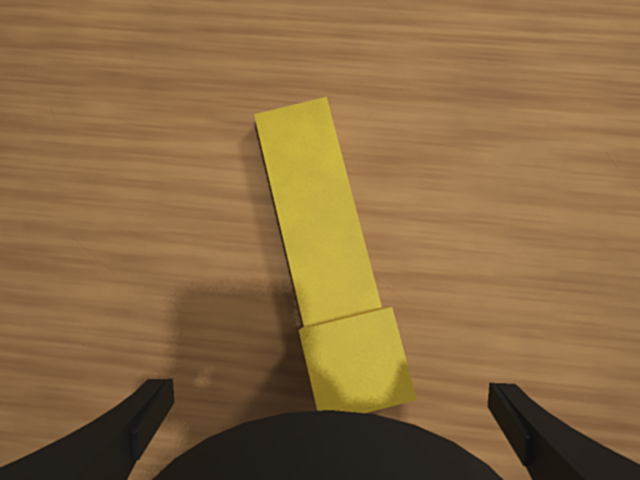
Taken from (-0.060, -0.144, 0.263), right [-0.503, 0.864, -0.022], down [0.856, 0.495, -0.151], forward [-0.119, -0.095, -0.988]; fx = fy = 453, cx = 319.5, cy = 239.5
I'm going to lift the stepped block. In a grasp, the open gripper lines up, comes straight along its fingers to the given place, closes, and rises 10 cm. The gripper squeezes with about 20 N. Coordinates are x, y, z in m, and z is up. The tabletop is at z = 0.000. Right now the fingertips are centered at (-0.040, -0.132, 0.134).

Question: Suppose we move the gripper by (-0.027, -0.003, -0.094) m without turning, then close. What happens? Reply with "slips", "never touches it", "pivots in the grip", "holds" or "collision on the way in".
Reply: slips
